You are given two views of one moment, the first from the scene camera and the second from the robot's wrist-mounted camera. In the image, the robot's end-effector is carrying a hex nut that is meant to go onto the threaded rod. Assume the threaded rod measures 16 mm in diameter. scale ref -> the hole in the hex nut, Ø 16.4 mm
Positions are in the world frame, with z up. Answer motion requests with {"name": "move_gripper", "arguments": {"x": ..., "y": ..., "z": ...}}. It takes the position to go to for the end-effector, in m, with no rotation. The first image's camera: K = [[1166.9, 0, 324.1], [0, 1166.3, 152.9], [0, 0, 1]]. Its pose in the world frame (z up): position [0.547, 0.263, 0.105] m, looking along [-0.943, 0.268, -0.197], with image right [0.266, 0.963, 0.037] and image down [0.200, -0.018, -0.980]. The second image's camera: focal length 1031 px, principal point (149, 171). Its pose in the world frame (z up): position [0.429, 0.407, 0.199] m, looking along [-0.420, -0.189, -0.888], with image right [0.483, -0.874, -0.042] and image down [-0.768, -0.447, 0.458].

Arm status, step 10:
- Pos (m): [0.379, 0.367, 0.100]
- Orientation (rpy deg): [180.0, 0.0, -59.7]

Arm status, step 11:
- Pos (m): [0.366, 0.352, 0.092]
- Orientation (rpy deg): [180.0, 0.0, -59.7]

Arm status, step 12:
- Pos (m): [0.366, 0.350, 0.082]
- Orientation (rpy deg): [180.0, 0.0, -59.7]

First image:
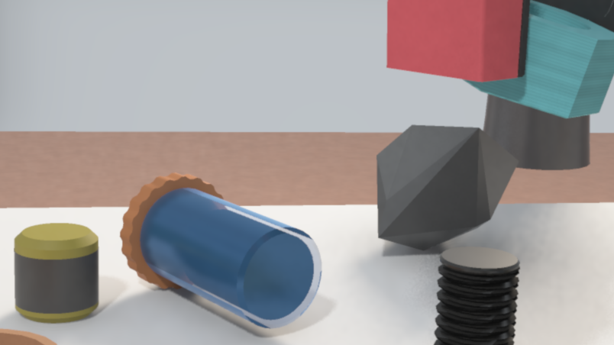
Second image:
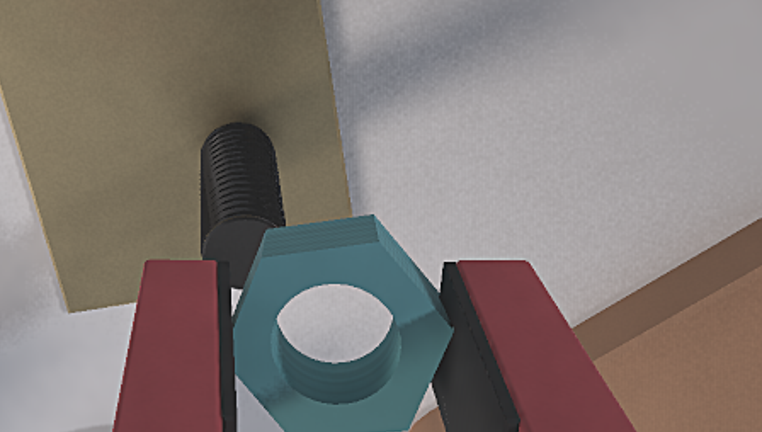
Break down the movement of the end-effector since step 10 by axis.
[-0.013, -0.017, -0.018]
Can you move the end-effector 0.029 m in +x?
{"name": "move_gripper", "arguments": {"x": 0.395, "y": 0.350, "z": 0.082}}
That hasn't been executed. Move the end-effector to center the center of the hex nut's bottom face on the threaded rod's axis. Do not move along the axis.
{"name": "move_gripper", "arguments": {"x": 0.349, "y": 0.353, "z": 0.082}}
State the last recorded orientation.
[180.0, 0.0, -59.7]
